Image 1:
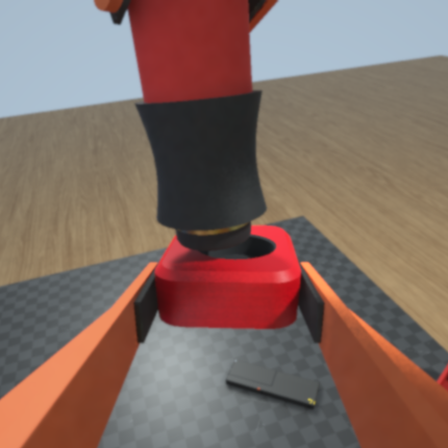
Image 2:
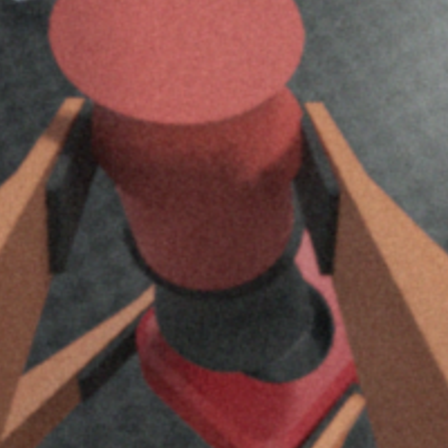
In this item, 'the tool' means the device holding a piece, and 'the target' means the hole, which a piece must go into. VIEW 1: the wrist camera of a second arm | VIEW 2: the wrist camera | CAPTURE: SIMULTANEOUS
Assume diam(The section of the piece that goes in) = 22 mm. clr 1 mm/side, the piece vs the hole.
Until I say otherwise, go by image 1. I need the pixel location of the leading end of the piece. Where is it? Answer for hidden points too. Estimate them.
(214, 235)

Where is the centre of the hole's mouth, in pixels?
(236, 245)

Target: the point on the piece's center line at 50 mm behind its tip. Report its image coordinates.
(191, 31)

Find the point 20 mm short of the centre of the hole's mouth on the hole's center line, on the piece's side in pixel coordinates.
(236, 179)

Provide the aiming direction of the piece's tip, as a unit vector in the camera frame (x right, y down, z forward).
[0.09, 0.87, 0.48]

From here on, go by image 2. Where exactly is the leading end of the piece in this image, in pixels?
(233, 314)

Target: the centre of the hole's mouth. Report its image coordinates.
(274, 324)

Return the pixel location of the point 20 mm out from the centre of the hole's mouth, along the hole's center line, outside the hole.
(281, 277)

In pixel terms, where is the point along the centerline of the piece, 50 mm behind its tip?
(203, 170)

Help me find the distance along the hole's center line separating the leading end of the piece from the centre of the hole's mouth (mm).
4.7 mm

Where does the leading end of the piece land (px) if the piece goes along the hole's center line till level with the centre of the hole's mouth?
(233, 325)

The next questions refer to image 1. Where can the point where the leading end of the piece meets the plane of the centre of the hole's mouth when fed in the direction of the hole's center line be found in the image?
(214, 251)

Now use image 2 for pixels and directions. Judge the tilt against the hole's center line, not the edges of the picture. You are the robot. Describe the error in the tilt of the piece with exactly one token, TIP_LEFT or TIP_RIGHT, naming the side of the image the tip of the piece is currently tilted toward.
TIP_RIGHT

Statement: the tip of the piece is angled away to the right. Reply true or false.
true

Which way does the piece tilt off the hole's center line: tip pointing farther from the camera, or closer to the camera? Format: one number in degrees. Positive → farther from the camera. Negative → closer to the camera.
1
